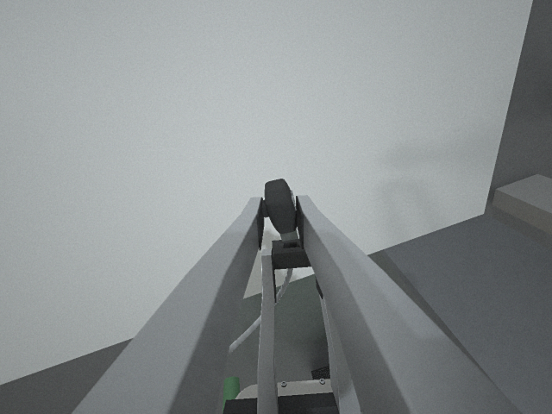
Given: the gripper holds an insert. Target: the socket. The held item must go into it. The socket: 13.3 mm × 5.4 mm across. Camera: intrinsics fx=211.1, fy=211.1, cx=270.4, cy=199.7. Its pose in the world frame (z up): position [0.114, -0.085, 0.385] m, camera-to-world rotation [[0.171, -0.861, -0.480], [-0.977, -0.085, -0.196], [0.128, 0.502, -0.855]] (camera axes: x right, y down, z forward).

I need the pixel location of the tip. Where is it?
[290, 237]

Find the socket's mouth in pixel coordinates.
[291, 244]

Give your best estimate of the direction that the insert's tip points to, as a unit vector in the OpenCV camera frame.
[0.26, 0.80, 0.54]

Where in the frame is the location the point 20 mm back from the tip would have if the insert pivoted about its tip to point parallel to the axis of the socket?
[289, 215]

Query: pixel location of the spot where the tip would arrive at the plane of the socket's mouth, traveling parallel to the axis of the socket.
[290, 247]

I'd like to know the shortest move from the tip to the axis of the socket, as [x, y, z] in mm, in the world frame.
[0.3, -0.7, -2.2]

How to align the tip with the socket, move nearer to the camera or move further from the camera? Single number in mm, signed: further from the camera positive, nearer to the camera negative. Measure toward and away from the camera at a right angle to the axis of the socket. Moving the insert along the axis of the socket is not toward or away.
2.3

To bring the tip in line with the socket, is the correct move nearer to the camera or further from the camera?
Further

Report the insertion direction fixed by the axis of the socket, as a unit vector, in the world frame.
[-0.97, -0.25, -0.05]

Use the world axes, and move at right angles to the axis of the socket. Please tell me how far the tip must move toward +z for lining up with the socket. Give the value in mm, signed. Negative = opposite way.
-2.2

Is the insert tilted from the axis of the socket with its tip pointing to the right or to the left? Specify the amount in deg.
10° right

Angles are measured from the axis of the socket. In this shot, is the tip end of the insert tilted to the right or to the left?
It's tilted to the right.

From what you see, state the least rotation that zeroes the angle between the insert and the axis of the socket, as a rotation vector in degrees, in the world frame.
[1, -1, -10]
